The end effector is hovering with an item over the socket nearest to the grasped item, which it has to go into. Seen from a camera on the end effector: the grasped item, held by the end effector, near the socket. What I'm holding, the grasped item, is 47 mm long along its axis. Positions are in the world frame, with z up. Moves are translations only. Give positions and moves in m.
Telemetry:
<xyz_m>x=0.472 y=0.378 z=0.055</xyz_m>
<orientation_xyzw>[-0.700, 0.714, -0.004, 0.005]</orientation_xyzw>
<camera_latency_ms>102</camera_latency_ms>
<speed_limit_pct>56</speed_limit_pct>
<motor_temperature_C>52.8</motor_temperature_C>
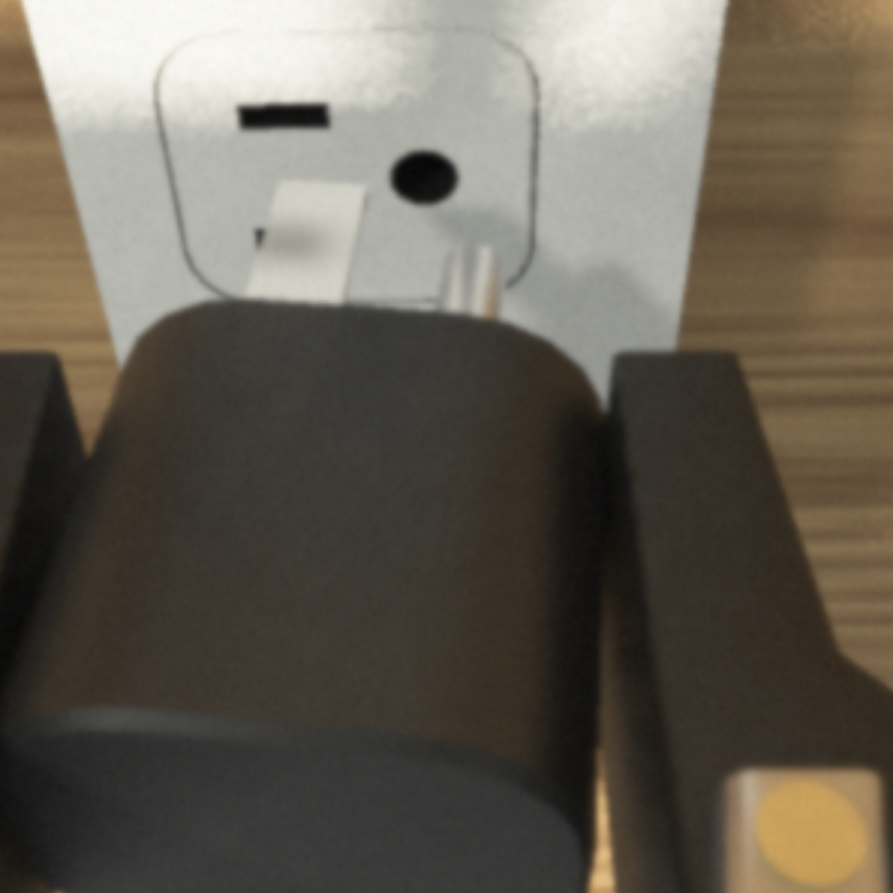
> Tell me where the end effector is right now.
x=0.472 y=0.378 z=0.055
